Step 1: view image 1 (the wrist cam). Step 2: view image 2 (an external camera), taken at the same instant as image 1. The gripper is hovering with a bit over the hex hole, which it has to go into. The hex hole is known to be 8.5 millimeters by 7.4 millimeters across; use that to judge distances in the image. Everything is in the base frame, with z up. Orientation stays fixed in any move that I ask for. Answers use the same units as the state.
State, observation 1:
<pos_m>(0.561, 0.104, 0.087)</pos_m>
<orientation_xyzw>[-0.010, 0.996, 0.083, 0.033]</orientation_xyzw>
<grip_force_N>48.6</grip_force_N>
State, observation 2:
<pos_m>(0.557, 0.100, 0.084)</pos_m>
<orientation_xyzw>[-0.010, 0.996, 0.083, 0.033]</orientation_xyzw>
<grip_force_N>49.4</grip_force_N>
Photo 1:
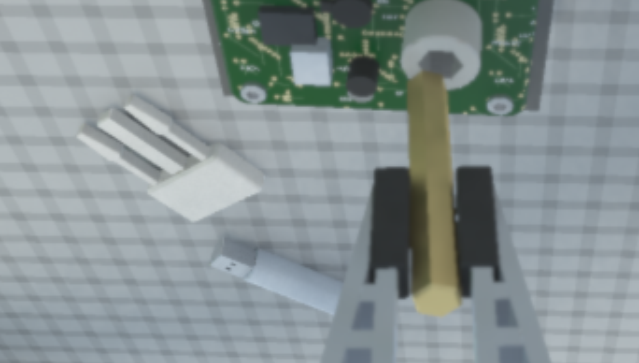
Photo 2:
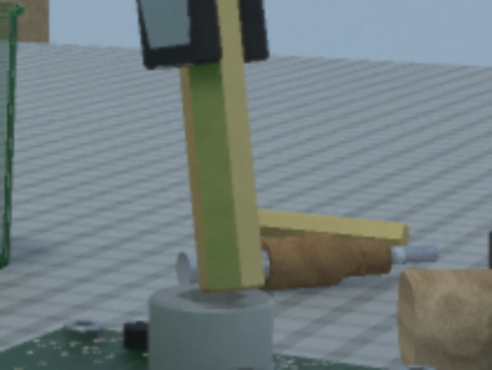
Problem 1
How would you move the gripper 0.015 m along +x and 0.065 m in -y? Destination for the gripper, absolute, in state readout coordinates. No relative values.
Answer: (0.572, 0.035, 0.084)
